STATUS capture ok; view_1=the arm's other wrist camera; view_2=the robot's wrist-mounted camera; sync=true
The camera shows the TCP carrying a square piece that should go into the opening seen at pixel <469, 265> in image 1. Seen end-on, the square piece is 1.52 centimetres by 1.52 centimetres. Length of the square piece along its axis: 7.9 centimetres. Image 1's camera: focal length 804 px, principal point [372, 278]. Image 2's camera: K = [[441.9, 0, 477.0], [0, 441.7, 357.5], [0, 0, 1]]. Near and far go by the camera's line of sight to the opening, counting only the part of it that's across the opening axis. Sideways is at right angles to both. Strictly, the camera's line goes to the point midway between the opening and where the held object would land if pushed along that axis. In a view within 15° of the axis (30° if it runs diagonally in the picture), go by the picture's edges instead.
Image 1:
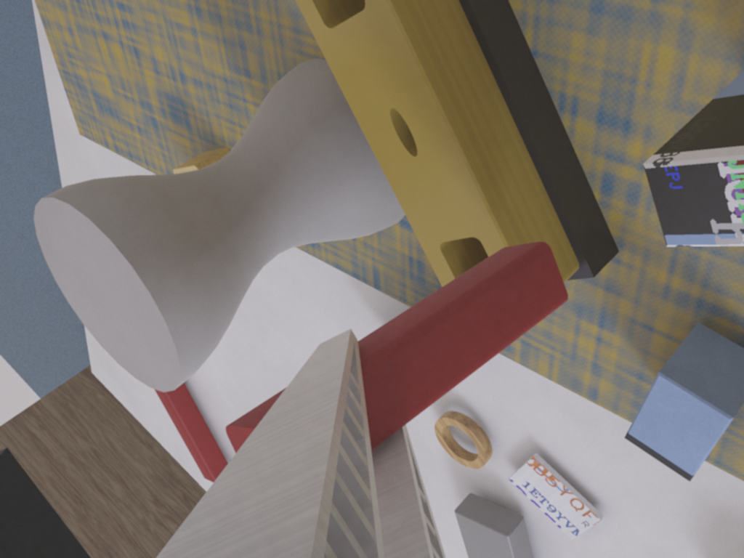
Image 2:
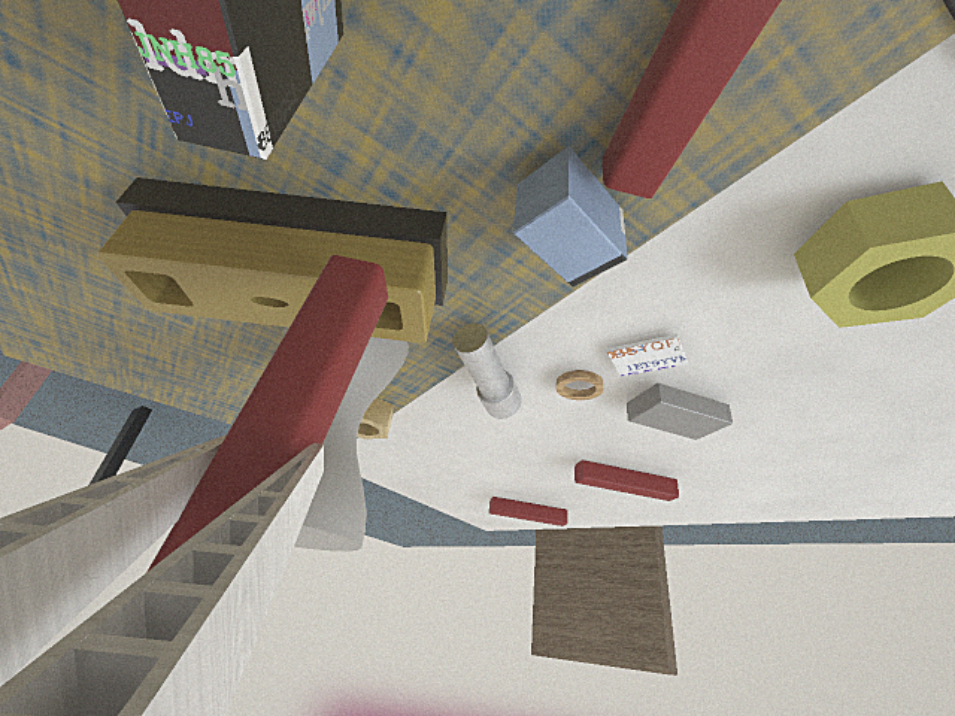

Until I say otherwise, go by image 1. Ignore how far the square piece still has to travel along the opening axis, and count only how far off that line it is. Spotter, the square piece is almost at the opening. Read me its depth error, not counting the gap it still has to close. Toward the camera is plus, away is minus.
+25 mm
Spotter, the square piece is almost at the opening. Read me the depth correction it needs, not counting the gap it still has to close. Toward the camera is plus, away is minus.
-25 mm
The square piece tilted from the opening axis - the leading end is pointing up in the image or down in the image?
Down
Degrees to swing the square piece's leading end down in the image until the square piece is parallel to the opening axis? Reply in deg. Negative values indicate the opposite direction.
-6
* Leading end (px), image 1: [533, 274]
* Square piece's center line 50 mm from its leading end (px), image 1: [380, 381]
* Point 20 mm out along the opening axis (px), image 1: [422, 306]
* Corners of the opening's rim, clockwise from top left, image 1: [437, 243], [478, 235], [503, 288], [462, 292]
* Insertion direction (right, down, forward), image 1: [0.66, -0.52, 0.55]
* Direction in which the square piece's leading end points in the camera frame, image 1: [0.70, -0.41, 0.58]
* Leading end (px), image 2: [360, 278]
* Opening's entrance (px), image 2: [379, 315]
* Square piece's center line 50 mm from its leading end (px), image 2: [276, 441]
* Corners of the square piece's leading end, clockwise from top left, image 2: [328, 253], [382, 264], [389, 301], [340, 291]
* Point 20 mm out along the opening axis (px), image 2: [364, 364]
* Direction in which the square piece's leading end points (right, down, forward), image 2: [0.23, -0.81, 0.53]
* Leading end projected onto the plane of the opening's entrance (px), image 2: [367, 256]
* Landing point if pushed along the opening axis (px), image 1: [553, 255]
